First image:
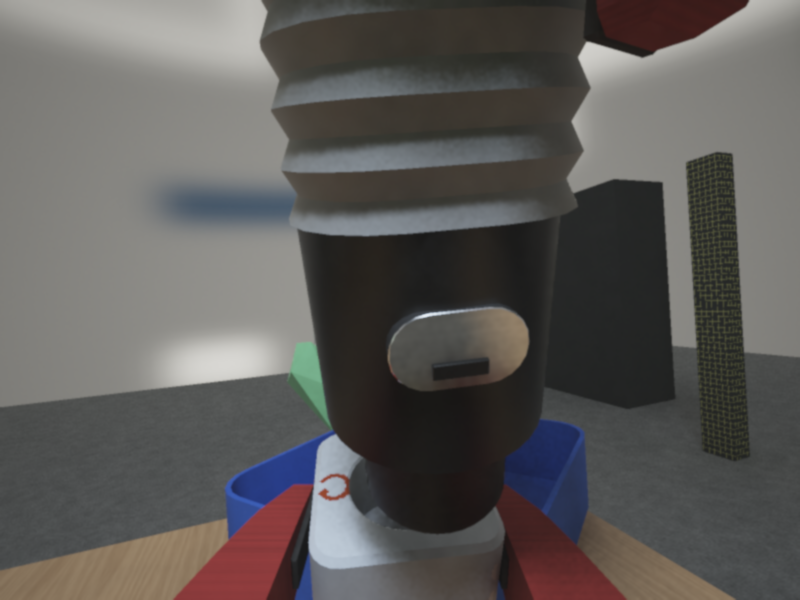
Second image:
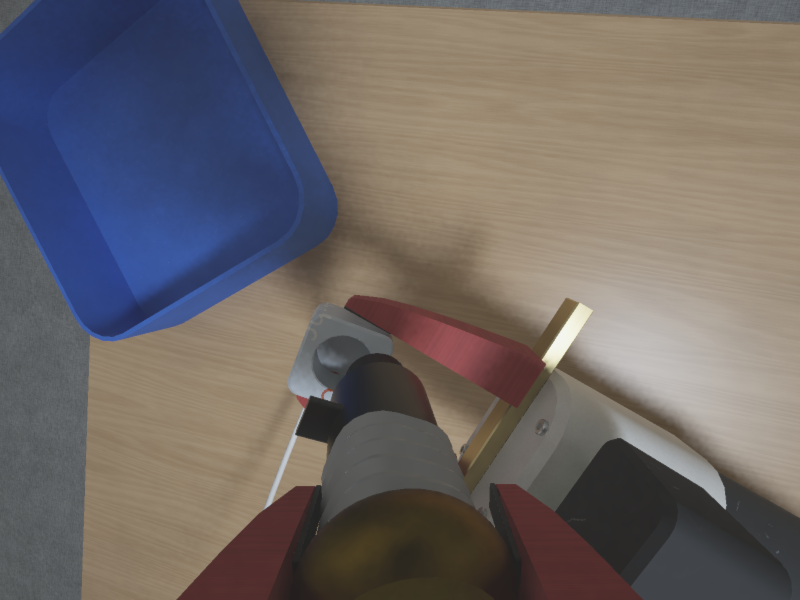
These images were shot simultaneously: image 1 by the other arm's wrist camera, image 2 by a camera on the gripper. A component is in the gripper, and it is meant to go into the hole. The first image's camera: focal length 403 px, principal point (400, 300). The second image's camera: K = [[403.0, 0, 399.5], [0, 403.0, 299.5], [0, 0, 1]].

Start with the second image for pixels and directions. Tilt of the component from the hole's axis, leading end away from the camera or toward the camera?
toward
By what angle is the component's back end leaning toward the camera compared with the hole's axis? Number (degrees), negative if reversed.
-6.0
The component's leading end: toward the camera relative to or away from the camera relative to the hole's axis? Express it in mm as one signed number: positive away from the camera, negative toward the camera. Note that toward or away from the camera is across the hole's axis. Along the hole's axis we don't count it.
+1.2
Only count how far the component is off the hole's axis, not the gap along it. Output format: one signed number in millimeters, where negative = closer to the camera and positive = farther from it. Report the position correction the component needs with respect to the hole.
-1.2
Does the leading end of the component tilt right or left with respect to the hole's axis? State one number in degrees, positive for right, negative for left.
-1.9
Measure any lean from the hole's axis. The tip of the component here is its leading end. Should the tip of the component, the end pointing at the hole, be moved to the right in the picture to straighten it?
Yes
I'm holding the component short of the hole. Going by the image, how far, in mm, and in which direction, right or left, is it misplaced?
10.1 mm, right
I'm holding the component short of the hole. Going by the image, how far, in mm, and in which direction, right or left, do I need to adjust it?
10.1 mm, left
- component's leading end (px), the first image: (434, 475)
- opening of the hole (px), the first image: (405, 479)
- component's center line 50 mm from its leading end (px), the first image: (419, 50)
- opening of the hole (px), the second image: (342, 364)
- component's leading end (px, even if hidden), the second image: (375, 379)
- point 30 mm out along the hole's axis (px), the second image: (337, 410)
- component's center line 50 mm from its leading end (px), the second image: (394, 519)
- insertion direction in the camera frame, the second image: [-0.10, -0.21, 0.97]
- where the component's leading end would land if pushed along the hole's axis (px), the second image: (374, 367)
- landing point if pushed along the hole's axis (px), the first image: (431, 528)
